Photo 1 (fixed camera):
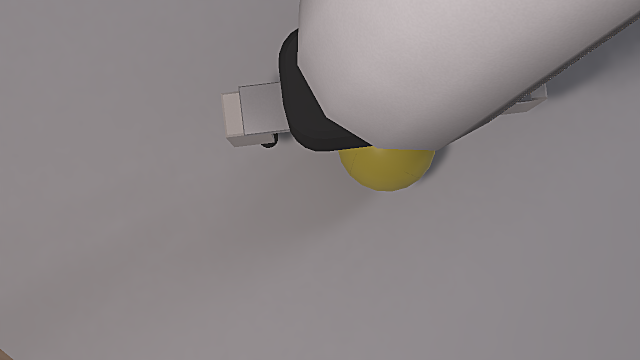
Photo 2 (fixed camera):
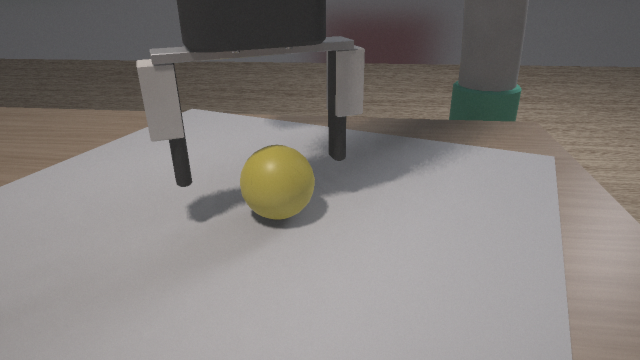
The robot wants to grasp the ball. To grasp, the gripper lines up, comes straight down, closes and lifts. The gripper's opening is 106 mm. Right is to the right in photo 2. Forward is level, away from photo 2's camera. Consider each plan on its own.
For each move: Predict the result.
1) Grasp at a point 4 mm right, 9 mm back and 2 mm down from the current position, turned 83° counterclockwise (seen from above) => It's held firmly, and lifts cleanly.
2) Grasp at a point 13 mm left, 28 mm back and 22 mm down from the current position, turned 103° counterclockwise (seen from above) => It slips out as the fingers close.
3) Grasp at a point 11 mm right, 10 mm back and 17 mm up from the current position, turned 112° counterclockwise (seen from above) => It slips out of the fingers as they lift.
